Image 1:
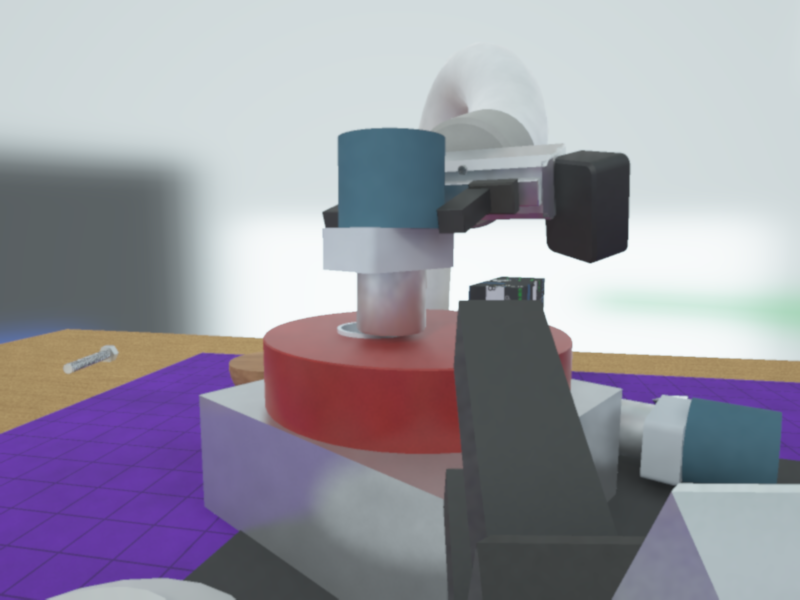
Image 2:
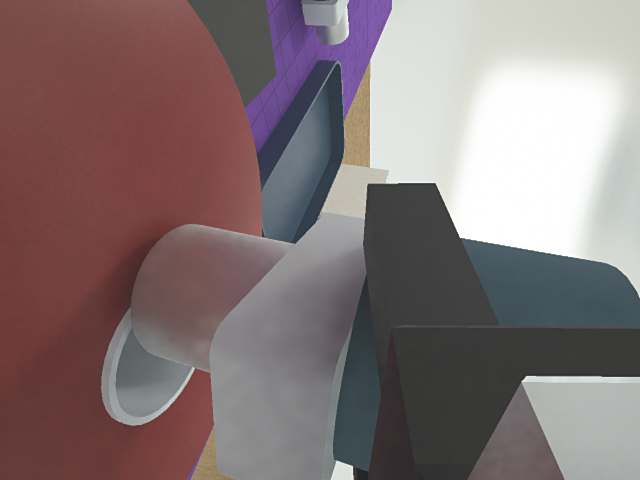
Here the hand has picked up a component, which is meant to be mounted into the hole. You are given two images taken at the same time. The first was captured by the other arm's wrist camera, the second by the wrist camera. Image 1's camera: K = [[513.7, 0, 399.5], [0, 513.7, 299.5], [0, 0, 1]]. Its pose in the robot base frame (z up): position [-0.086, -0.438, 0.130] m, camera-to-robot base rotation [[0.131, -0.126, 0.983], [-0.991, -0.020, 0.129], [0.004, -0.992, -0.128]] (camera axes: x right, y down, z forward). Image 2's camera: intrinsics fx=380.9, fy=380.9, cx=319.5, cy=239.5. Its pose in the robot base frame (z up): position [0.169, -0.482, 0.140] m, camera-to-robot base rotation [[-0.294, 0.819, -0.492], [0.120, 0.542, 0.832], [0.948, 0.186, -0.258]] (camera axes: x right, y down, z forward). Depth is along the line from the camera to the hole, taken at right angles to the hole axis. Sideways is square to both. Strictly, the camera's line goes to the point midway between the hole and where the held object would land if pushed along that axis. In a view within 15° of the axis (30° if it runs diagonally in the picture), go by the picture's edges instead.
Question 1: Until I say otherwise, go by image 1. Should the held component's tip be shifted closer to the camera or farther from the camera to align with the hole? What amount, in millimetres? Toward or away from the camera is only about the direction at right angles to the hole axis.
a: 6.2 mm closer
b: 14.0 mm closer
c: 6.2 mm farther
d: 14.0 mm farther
d
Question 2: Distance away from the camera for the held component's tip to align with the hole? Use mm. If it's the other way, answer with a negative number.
14.0
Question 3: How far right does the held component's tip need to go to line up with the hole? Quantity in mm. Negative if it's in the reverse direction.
-8.1
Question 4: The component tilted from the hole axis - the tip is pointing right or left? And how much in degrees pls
0°
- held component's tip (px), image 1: (391, 329)
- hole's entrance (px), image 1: (374, 327)
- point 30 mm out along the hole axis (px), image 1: (373, 265)
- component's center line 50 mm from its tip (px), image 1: (391, 219)
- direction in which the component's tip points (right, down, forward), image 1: [0.00, 0.99, 0.13]
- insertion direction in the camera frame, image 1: [0.00, 0.99, 0.13]
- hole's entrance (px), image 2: (167, 348)
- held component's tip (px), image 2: (177, 287)
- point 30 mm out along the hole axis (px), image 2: (278, 383)
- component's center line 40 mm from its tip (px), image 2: (338, 328)
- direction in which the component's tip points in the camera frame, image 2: [-0.95, -0.19, 0.26]
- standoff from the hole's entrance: 1.4 mm
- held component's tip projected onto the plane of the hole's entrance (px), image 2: (173, 286)
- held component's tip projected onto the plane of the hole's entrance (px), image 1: (391, 332)
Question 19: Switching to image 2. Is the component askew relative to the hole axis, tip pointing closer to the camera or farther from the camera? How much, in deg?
0°
